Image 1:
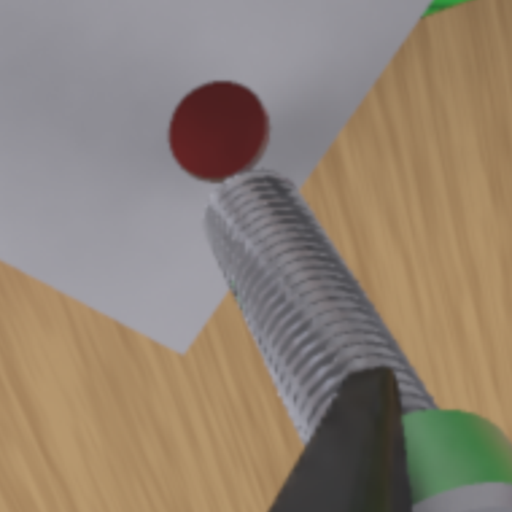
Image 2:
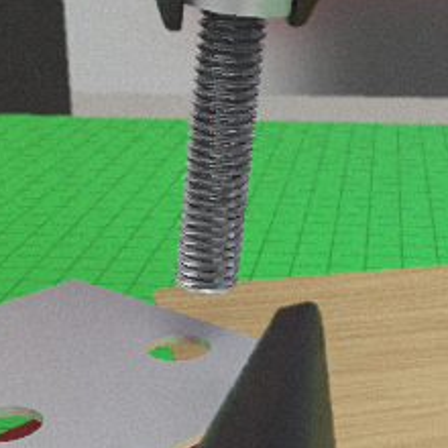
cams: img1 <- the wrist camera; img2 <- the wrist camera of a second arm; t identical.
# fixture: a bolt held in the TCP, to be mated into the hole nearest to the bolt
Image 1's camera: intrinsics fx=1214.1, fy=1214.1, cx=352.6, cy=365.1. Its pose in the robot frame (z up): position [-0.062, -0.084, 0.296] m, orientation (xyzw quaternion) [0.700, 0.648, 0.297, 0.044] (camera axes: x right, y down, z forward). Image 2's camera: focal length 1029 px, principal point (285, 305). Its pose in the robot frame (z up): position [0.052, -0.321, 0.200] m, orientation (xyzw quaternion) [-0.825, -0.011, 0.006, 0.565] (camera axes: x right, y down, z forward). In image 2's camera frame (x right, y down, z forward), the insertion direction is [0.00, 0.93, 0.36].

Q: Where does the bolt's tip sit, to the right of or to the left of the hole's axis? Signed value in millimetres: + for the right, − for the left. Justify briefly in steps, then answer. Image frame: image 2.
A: Tip at (206, 282), hole at (178, 347)
Gap along the axis ≈ 21.9 mm
Pushed straight in, it lands at (207, 347)
Its miss has a component of 29.5 px to the right
Scale that way ≈ 3.18 px/mm
Offset = 29.5 / 3.18 = 9.3 mm
Answer: 9.3
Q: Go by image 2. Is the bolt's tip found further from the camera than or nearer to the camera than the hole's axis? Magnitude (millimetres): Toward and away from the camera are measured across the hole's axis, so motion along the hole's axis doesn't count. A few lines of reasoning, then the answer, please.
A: Image 2: tip at (206, 282), hole at (178, 347)
Image 1: tip at (253, 215), hole at (220, 132)
Let g be the gap along the axis, d the offset away from image 2's camera, and s the offset to the right in image 2
s ≈ 9.3 mm
In image 2 it looks 19.6 mm out along the axis: 0.92 g + 0.4 d - 0.01 s = 19.6
In image 1 it looks -6.0 mm across the axis (right is positive): 0.84 d - 0.54 s = -6.0
Solving: g = 21.9 mm, d = -1.2 mm
Answer: nearer, 1.2 mm
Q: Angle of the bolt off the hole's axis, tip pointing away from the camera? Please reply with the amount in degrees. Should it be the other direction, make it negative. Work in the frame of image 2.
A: 3
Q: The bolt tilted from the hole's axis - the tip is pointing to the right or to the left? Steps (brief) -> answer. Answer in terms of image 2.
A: Tip at (206, 282)
50 mm back along its center line: (222, 123)
If it were straight, that would be at (201, 121)
The difference has a component of 20.5 px to the right
At about 3.46 px/mm, that's 20.5 / 3.46 = 5.9 mm
Its tail end leans asin(5.9 / 50) = 7° that way, so its tip points to the left
Answer: left
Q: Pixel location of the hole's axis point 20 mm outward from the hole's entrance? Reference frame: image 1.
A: (249, 164)
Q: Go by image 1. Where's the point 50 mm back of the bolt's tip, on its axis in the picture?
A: (335, 364)
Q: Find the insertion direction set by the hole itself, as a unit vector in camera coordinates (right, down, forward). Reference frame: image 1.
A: [-0.36, -0.45, 0.82]
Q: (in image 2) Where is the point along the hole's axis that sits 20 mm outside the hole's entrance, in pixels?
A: (176, 288)
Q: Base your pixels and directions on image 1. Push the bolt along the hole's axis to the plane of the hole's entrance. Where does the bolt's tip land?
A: (221, 178)
